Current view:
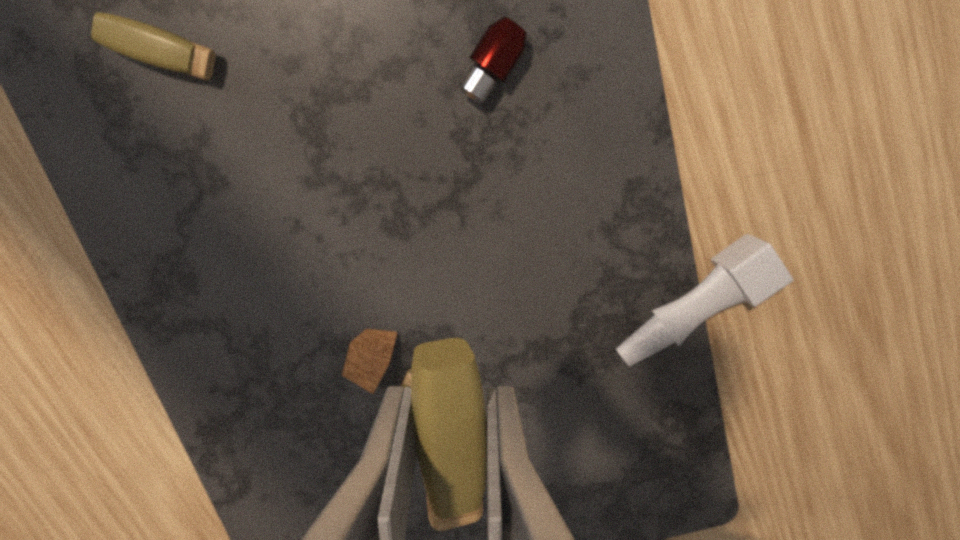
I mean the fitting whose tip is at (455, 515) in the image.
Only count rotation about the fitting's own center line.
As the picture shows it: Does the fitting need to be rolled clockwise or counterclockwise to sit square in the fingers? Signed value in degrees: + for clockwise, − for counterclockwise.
17
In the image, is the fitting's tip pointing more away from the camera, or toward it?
Away
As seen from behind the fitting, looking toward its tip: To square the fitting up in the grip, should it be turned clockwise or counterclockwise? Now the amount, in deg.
17 degrees clockwise
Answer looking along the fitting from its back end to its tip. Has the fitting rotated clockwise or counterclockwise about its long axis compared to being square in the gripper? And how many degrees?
17 degrees counterclockwise
